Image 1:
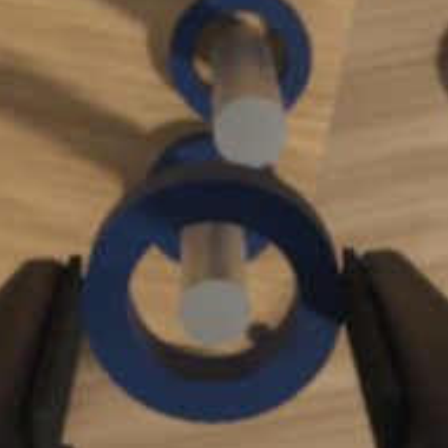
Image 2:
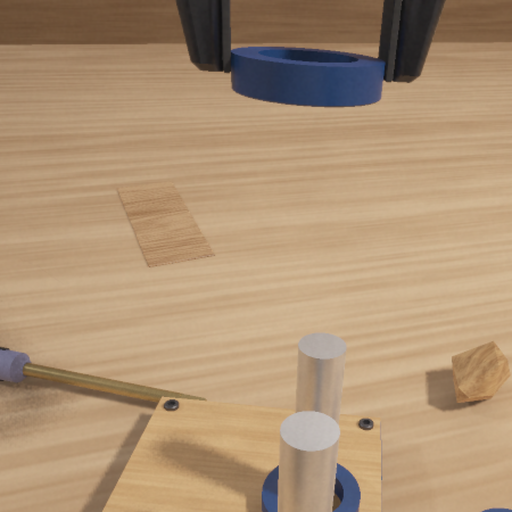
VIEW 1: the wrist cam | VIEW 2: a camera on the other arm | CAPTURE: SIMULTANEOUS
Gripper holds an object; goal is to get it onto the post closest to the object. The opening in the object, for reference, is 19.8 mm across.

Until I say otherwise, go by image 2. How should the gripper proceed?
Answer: Move the object 7.0 mm to the right. Then guide it straight on.
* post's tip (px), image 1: (251, 132)
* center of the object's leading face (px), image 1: (212, 280)
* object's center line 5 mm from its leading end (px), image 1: (213, 297)
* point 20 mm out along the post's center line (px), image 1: (256, 170)
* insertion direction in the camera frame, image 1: [-0.02, -0.22, 0.98]
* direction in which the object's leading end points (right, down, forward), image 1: [-0.02, -0.22, 0.98]
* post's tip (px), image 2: (322, 345)
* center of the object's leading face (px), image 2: (306, 92)
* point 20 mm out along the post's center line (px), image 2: (327, 275)
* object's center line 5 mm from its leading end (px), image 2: (308, 66)
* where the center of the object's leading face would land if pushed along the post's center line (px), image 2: (295, 345)
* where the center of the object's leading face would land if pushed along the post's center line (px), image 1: (209, 133)
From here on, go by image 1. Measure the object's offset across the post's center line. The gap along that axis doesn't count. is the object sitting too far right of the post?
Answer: no
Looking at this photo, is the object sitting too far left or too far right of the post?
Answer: It's sitting too far left.
